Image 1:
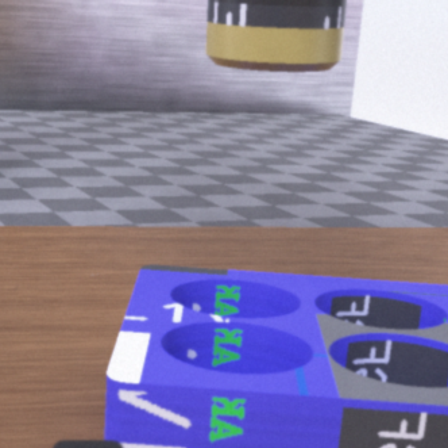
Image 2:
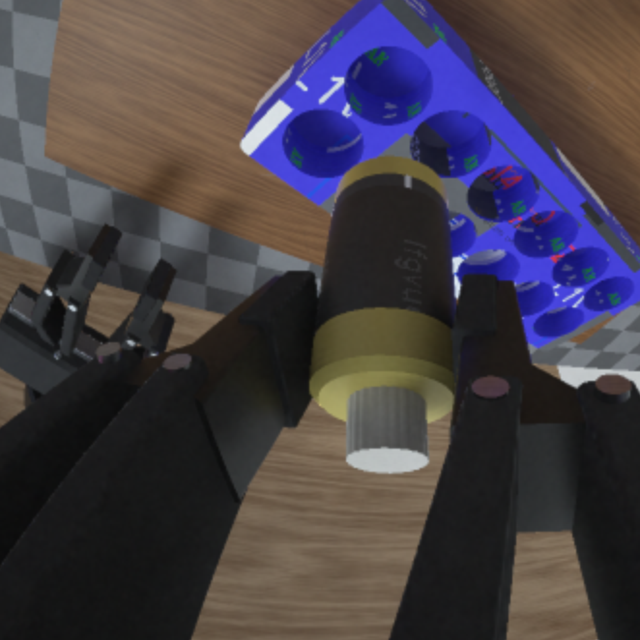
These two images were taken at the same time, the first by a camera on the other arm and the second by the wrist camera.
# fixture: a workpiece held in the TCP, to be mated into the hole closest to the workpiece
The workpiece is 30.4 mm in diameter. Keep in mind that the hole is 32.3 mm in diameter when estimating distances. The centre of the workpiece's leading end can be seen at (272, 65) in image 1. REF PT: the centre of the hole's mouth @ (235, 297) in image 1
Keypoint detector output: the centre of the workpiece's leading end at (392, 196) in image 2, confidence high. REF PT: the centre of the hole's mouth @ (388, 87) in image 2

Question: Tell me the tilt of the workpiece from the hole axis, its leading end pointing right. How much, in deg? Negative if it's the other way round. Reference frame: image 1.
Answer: +1
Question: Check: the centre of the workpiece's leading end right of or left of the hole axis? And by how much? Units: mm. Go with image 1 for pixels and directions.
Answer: Right, 4.1 mm
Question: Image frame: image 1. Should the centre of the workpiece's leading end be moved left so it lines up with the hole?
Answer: Yes
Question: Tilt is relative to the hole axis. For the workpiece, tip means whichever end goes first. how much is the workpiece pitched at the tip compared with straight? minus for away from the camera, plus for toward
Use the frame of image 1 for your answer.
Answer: -2°
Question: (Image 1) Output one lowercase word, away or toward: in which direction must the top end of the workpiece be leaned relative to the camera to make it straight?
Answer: away
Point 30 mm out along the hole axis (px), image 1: (245, 175)
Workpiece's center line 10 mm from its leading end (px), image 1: (275, 18)
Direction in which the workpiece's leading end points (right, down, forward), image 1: [-0.03, 0.93, 0.35]
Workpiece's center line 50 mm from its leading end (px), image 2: (386, 359)
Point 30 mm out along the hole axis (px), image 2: (387, 132)
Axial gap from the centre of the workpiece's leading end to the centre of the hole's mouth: 55.5 mm
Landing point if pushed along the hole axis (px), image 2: (392, 97)
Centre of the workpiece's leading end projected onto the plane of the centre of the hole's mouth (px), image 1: (251, 300)
